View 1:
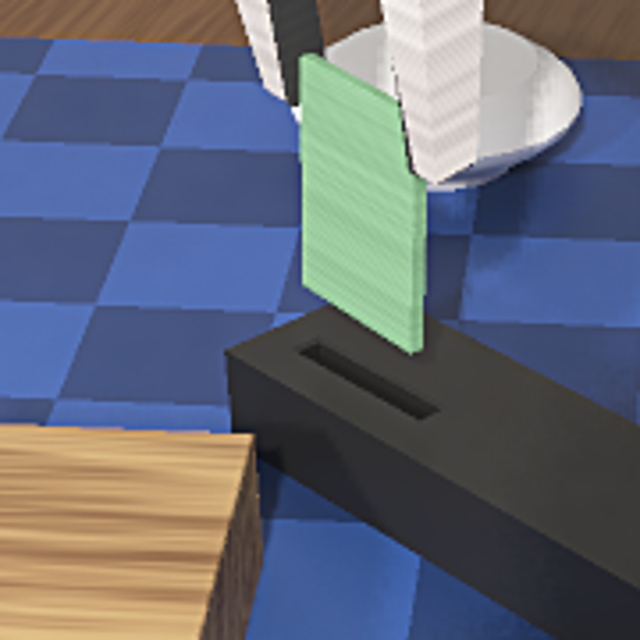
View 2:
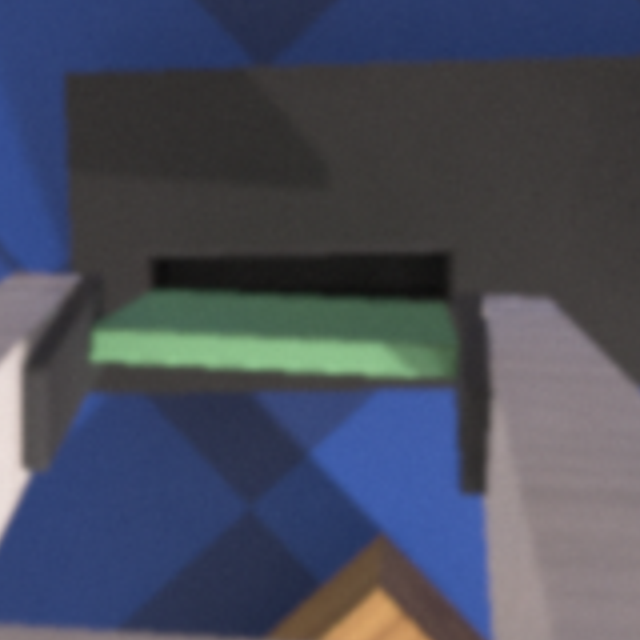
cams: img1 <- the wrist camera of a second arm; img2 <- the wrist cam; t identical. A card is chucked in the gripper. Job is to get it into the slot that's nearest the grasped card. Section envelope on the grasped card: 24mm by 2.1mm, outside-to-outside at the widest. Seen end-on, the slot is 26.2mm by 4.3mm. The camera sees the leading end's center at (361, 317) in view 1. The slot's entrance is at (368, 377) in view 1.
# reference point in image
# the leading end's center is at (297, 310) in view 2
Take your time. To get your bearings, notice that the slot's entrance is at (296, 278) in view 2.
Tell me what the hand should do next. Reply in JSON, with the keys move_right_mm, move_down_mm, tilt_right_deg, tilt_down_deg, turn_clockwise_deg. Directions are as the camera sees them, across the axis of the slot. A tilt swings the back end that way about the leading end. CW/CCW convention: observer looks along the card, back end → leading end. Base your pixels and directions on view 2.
{"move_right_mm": -0.8, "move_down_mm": -1.5, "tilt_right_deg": -1, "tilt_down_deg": 2, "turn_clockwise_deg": -4}
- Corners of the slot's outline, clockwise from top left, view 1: (296, 348), (319, 338), (442, 406), (420, 418)
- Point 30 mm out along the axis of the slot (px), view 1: (360, 172)
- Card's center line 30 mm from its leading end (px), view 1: (363, 100)
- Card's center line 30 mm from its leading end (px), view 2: (274, 349)
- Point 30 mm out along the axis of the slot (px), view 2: (267, 324)
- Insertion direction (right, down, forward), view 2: [0.10, -0.13, 0.99]
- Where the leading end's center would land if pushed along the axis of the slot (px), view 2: (305, 295)
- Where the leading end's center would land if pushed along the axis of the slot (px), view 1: (364, 382)
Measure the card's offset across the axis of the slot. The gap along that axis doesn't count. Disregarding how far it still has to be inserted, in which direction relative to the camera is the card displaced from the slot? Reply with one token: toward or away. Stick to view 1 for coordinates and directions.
toward
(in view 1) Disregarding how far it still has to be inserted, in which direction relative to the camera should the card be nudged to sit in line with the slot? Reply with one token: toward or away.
away
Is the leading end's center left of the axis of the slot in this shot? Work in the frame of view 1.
Yes
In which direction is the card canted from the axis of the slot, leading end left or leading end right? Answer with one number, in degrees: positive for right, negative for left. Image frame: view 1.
-2
